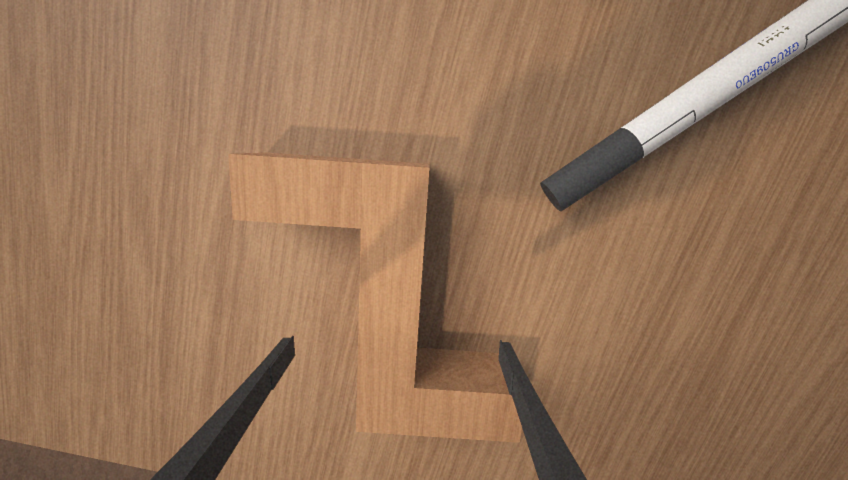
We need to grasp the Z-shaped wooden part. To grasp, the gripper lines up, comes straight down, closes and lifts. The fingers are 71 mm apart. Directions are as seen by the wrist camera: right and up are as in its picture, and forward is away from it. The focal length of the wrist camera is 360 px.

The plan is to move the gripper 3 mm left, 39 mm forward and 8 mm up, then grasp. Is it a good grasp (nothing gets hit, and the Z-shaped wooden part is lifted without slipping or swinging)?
Yes.

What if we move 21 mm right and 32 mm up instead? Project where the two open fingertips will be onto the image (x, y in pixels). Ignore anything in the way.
[355, 253] and [560, 256]

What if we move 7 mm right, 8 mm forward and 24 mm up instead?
[322, 274] and [514, 278]
